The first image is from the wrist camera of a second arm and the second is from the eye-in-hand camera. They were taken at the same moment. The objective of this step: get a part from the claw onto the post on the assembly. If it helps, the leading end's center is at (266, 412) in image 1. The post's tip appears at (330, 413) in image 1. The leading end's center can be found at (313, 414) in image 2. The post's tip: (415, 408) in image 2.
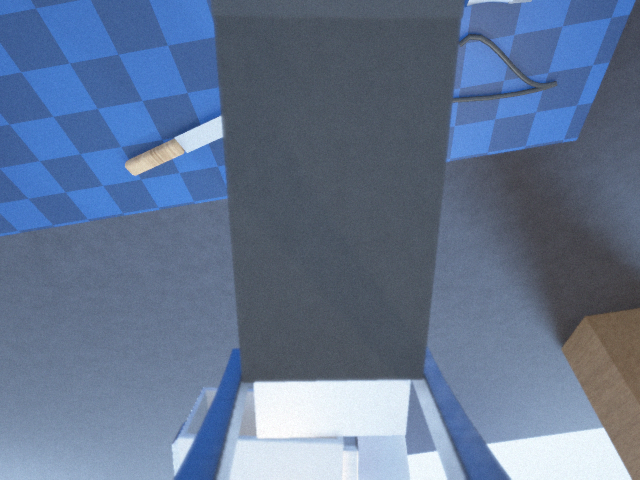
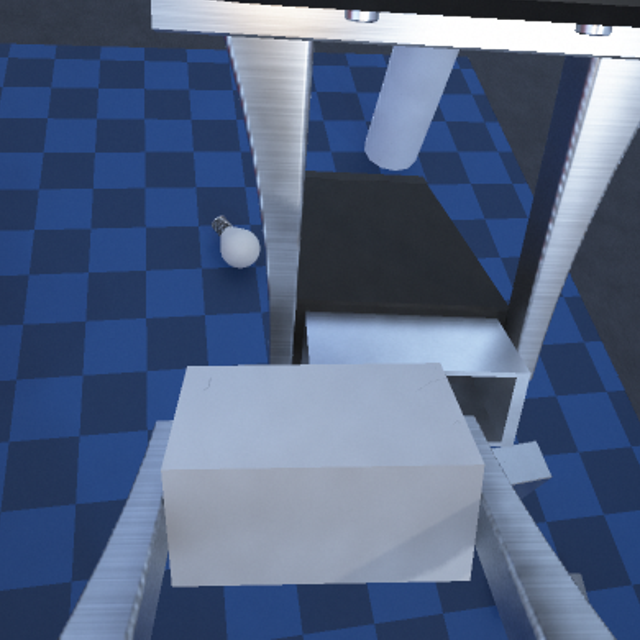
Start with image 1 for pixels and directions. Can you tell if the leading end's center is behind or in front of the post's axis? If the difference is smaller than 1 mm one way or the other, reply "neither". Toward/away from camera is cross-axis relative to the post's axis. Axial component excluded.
Behind
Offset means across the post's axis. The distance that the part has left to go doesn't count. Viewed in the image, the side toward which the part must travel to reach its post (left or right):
Right
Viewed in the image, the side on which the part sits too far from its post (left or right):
Left
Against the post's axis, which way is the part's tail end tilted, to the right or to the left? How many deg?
0.7 degrees left
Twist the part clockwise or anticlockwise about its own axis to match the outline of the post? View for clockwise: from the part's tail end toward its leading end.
Clockwise
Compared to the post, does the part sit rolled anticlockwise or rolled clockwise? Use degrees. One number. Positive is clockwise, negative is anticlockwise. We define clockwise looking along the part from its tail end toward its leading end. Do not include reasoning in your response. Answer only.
-3.4
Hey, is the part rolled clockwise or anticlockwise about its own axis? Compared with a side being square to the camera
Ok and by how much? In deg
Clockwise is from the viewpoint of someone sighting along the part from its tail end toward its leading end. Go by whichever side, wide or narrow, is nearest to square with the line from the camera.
10.7 degrees anticlockwise
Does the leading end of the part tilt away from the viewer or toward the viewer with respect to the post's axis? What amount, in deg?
3.0 degrees away
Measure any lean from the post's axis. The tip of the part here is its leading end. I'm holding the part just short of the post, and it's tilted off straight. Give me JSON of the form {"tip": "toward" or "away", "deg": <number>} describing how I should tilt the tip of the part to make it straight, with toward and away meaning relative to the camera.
{"tip": "toward", "deg": 3.0}
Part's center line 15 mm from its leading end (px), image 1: (267, 453)
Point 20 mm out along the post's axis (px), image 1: (329, 464)
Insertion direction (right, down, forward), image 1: [0.00, -0.94, -0.33]
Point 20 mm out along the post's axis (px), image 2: (439, 488)
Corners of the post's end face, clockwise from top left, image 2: (309, 366), (530, 373), (512, 447), (303, 441)
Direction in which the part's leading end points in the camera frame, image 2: [-0.02, -0.36, 0.93]
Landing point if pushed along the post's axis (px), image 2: (313, 411)
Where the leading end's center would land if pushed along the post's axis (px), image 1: (266, 410)
